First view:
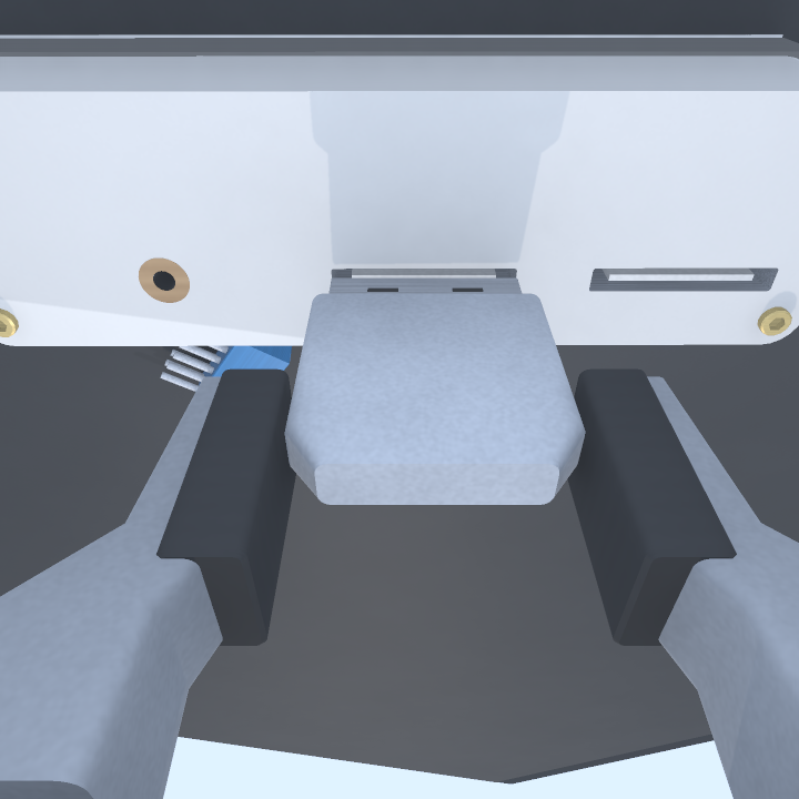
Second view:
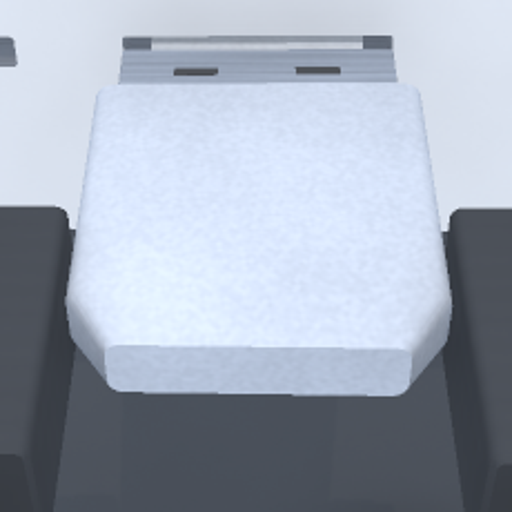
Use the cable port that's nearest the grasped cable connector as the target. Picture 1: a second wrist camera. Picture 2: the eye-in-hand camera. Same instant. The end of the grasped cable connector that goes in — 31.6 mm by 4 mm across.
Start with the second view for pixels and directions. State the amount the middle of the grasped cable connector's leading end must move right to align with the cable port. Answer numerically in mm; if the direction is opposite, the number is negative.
0

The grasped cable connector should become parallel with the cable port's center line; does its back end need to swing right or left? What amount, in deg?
0 deg

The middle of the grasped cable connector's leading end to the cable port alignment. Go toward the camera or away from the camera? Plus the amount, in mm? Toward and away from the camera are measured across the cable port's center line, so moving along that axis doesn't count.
0 mm
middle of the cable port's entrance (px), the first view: (423, 280)
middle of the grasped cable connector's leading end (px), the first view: (424, 287)
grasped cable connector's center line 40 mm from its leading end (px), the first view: (434, 448)
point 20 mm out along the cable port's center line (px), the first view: (428, 344)
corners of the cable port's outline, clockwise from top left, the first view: (331, 268), (517, 268), (514, 291), (332, 291)
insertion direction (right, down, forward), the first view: [0.00, -0.63, 0.78]
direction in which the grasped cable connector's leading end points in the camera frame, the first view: [0.00, -0.63, 0.78]
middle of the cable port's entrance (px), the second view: (256, 51)
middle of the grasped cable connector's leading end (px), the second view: (256, 62)
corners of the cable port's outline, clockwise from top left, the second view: (121, 36), (393, 35), (390, 65), (124, 66)
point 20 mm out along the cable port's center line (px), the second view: (255, 163)
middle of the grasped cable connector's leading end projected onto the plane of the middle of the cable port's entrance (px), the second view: (256, 49)
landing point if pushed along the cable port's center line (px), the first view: (423, 281)
